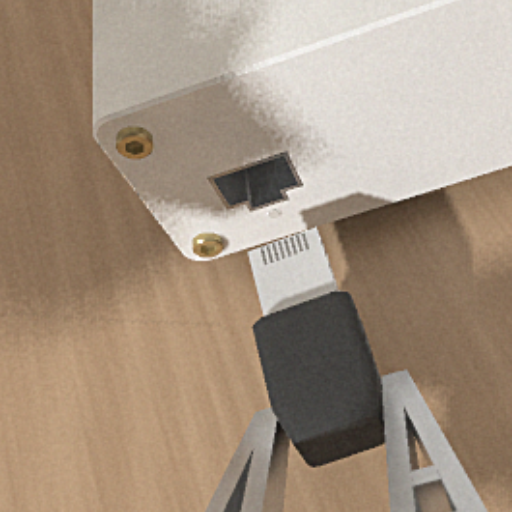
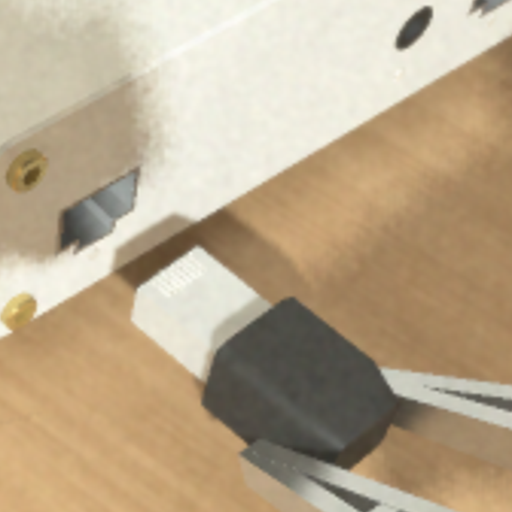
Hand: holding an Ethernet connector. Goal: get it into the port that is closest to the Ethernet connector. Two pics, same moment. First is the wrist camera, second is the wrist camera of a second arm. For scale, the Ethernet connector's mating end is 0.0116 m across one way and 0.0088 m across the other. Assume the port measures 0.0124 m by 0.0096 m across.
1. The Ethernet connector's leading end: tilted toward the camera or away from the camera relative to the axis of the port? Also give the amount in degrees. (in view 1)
away, 1.4°
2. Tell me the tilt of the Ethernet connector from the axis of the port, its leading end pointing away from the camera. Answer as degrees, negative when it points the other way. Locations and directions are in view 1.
1.4
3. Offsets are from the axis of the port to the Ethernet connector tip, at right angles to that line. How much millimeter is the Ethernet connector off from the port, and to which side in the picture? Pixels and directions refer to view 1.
3.3 mm to the right
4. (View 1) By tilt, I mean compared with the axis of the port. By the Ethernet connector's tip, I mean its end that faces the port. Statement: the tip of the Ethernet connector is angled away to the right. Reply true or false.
false
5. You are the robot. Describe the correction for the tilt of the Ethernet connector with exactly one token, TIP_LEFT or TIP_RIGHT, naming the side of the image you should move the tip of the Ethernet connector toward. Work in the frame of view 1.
TIP_RIGHT
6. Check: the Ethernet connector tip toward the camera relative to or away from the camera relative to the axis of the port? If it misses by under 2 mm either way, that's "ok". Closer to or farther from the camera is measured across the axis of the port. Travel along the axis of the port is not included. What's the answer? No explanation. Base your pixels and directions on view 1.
away
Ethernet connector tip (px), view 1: (287, 250)
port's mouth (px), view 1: (256, 181)
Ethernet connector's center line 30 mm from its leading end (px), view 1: (333, 409)
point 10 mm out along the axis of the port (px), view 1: (262, 227)
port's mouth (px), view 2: (97, 210)
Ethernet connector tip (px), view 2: (163, 282)
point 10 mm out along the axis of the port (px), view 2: (145, 257)
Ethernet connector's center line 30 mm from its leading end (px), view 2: (330, 420)
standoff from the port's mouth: 11.9 mm
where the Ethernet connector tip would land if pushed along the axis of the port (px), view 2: (107, 227)
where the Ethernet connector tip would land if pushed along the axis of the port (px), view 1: (278, 195)
